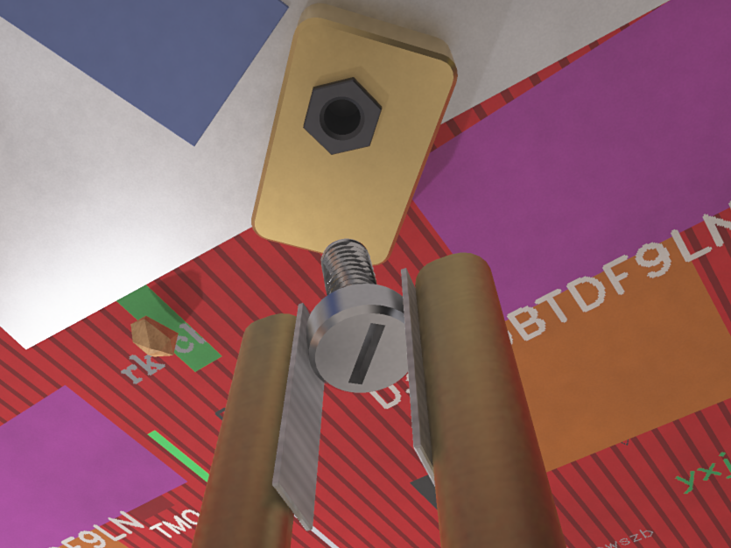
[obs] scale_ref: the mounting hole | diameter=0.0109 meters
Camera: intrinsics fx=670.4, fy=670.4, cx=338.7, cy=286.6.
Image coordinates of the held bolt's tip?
(345, 258)
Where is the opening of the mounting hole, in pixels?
(342, 118)
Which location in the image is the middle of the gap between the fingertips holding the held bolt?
(362, 308)
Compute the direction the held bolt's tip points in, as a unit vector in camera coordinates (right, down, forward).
[-0.11, -0.56, 0.82]
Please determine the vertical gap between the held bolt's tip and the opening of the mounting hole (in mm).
75.9 mm
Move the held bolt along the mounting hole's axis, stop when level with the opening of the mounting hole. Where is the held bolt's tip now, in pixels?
(352, 120)
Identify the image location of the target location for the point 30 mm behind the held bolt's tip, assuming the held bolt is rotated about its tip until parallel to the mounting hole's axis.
(339, 355)
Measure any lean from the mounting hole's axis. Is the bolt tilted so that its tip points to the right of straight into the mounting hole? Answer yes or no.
no
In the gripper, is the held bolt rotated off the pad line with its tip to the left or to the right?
Left
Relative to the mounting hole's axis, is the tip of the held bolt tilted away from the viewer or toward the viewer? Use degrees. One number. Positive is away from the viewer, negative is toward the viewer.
1
